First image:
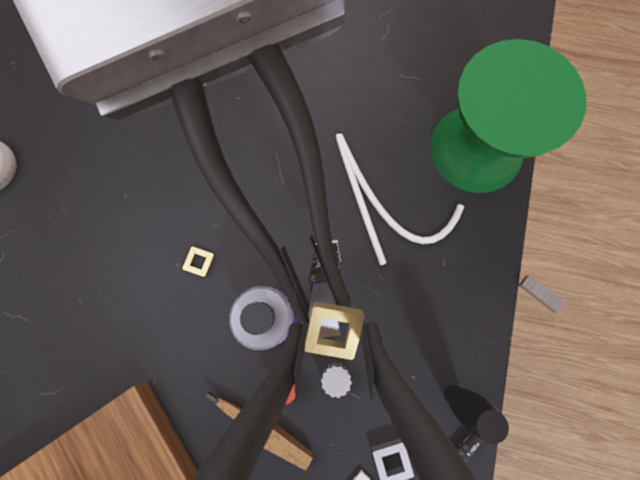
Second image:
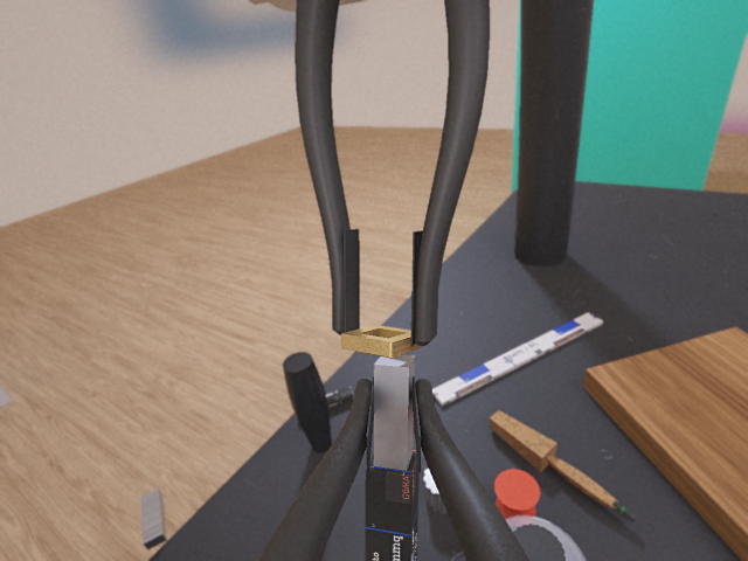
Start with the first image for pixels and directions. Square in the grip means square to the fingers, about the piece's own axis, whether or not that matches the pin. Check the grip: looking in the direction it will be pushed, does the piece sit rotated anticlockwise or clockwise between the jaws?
It sits rotated clockwise between the jaws.

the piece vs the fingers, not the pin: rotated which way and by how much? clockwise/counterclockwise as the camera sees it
clockwise, 12°

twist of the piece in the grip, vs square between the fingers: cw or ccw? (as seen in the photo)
cw

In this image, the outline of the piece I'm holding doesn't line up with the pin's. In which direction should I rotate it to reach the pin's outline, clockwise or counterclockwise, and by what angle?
Counterclockwise, 21°.

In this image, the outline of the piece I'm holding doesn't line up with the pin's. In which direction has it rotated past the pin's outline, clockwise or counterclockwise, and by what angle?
Clockwise, 21°.

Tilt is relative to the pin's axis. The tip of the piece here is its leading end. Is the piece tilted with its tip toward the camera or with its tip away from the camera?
It's tilted 4° with its tip toward the camera.

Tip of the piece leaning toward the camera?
Yes

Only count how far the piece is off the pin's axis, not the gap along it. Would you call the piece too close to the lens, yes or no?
Yes

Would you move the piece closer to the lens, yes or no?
No

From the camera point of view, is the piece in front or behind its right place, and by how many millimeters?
In front, 1.1 mm

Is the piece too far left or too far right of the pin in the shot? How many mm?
Right, 4.1 mm
